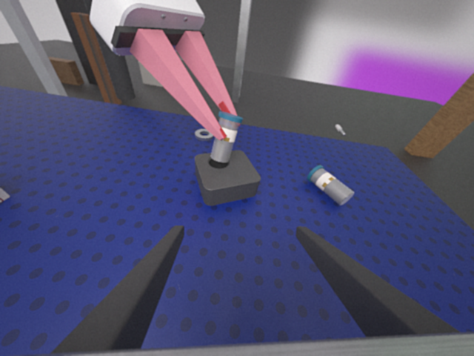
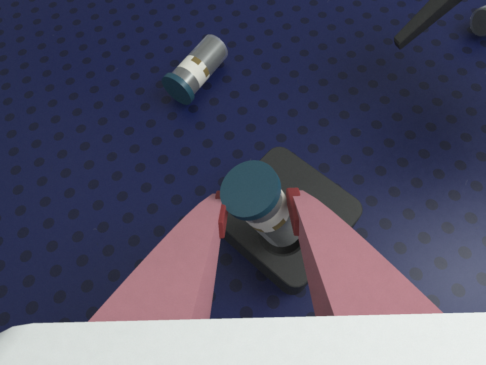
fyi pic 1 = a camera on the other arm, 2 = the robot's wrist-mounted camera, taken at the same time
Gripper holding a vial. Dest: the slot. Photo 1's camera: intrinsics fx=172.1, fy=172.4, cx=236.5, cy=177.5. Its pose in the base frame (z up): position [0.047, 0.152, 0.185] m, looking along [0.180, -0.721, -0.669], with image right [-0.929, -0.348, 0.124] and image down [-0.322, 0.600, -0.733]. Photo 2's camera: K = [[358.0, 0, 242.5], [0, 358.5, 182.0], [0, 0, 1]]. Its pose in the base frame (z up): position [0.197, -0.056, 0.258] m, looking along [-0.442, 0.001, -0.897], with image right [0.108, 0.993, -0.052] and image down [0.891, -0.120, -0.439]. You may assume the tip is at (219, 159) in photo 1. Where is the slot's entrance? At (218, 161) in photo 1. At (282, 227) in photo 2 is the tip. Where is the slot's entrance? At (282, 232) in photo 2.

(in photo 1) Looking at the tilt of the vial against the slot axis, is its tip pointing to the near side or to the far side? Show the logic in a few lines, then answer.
If it were straight, the vial would be seen about 54° from end-on
It's seen about 70° from end-on
Its tail end leans 70 - 54 = 16° to the far side, so its tip points to the near side
=> Near side

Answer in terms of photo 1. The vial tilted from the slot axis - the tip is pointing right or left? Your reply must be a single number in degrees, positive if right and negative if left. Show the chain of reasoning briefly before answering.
Tip at (219, 159)
50 mm back along its center line: (228, 124)
If it were straight, that would be at (221, 126)
The difference has a component of 6.9 px right
At about 0.79 px/mm, that's 6.9 / 0.79 = 8.7 mm
Its tail end leans asin(8.7 / 50) = 10° that way, so its tip points left
=> -10
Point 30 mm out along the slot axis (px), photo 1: (219, 143)
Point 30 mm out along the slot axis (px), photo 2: (284, 216)
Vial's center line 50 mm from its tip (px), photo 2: (256, 197)
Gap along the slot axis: 5.4 mm
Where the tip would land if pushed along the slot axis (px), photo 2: (282, 230)
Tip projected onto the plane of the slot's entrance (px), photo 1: (219, 162)
